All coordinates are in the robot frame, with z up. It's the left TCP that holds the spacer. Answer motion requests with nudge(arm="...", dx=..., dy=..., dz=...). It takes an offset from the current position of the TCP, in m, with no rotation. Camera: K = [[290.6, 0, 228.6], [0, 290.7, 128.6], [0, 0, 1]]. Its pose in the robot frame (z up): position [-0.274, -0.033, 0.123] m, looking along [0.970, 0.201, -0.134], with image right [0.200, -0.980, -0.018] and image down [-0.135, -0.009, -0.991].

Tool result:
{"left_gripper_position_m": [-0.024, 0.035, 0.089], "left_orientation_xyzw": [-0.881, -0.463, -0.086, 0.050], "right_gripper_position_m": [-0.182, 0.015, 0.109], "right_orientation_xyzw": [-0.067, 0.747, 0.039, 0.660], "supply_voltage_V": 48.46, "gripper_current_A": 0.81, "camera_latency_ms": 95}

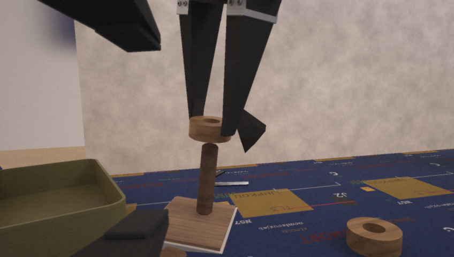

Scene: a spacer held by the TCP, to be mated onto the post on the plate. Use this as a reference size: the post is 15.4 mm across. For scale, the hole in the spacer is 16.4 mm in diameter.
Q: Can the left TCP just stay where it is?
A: nudge(arm="left", dx=0.000, dy=0.000, dz=0.000)
